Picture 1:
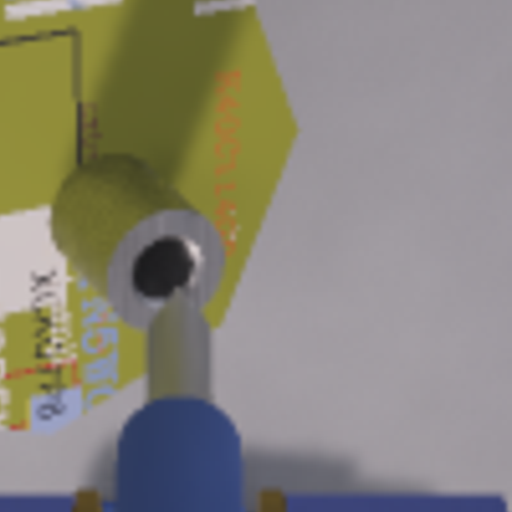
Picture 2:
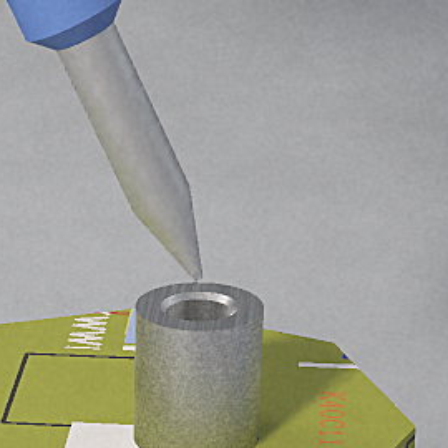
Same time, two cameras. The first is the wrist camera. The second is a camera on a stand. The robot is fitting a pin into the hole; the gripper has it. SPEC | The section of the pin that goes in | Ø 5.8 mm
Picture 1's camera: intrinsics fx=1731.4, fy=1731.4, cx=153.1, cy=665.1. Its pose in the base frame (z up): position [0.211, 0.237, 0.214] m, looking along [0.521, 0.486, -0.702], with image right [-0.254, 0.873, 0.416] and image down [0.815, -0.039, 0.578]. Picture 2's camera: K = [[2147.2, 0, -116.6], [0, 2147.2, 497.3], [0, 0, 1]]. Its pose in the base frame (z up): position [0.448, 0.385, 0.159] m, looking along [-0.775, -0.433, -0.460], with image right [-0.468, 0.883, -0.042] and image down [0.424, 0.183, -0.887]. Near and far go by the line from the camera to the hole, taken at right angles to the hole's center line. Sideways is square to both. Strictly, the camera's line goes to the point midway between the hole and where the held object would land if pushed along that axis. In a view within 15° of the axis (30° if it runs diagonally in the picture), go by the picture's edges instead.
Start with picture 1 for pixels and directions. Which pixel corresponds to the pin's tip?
(179, 291)
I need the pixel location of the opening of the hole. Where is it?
(166, 272)
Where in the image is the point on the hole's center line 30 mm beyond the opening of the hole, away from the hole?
(320, 425)
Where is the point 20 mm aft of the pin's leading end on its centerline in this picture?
(179, 400)
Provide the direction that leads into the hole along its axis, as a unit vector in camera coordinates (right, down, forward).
[-0.42, -0.58, 0.70]
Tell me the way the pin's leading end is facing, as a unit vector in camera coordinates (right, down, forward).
[0.01, -0.63, 0.78]
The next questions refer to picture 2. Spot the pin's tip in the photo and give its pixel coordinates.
(198, 278)
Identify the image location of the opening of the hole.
(199, 306)
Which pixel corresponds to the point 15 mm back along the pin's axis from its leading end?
(133, 139)
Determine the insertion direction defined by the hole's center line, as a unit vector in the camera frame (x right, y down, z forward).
[0.04, 0.89, 0.46]
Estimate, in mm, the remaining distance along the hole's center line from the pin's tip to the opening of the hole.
3 mm
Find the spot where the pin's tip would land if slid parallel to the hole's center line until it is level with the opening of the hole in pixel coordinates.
(198, 308)
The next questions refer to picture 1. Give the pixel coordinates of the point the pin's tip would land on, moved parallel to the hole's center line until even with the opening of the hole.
(165, 277)
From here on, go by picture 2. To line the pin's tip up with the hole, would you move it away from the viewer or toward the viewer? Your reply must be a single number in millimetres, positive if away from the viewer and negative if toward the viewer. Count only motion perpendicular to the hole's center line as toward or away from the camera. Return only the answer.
1
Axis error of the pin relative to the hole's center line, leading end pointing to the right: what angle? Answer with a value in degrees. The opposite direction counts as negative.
25
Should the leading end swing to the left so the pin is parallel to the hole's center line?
yes
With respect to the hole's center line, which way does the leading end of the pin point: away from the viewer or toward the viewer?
toward
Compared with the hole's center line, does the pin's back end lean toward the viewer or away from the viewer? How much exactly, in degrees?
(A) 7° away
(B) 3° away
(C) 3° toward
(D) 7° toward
B
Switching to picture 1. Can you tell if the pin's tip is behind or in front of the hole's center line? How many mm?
0 mm
